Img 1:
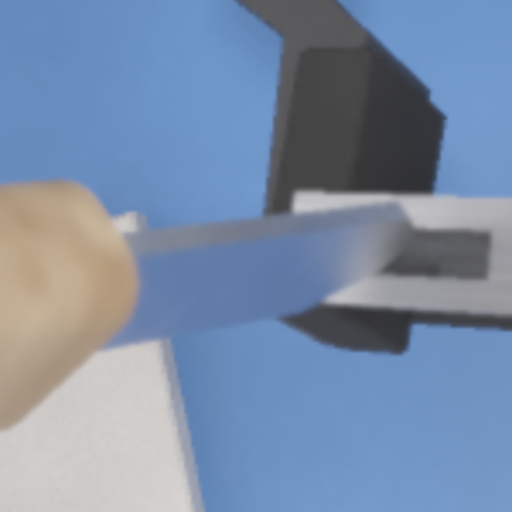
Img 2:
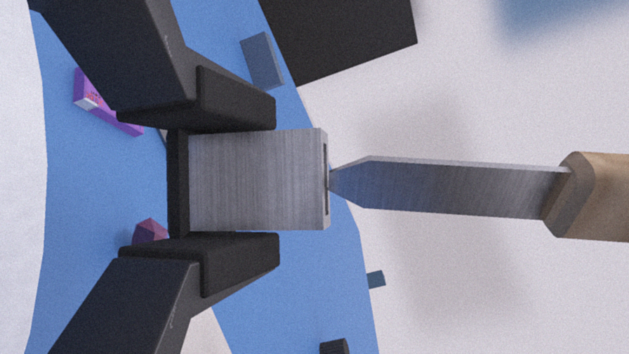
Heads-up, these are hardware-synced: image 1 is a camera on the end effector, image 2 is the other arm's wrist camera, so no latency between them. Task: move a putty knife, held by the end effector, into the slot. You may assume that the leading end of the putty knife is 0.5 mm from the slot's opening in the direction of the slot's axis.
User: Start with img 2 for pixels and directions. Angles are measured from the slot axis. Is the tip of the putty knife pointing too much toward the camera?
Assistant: Yes
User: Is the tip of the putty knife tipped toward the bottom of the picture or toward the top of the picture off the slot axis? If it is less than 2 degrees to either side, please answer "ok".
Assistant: up
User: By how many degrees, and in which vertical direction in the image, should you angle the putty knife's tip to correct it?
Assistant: 6° down
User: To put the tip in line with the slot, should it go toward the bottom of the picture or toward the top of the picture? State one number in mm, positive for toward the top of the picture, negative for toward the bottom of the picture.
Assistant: 0.3
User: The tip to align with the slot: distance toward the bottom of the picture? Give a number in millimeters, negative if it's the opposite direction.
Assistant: -0.3
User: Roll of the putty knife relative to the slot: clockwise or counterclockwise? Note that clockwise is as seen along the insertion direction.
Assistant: counterclockwise
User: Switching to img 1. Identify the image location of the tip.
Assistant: (395, 250)
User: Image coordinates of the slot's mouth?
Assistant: (401, 251)
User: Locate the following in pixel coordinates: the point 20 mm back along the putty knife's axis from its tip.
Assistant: (268, 270)
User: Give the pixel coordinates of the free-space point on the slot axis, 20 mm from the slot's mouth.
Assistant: (298, 236)
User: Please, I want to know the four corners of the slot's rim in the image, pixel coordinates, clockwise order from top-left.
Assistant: (320, 223), (492, 230), (488, 280), (316, 271)
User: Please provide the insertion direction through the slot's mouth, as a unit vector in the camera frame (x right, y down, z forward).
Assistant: [0.61, 0.00, 0.79]
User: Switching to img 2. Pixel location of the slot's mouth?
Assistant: (325, 179)
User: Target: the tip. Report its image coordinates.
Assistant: (328, 180)
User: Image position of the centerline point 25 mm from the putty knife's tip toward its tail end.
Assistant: (447, 188)
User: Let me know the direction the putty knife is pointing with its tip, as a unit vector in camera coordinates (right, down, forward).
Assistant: [-1.00, -0.06, 0.06]
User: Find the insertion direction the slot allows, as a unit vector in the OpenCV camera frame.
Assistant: [-0.98, 0.03, 0.19]
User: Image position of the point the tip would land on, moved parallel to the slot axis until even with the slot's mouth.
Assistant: (325, 180)
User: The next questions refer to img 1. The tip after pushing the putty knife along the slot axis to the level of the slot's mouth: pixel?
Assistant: (398, 251)
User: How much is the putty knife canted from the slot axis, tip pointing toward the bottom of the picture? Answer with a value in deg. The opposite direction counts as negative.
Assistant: -8
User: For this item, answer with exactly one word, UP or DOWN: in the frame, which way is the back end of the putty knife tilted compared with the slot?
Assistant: DOWN
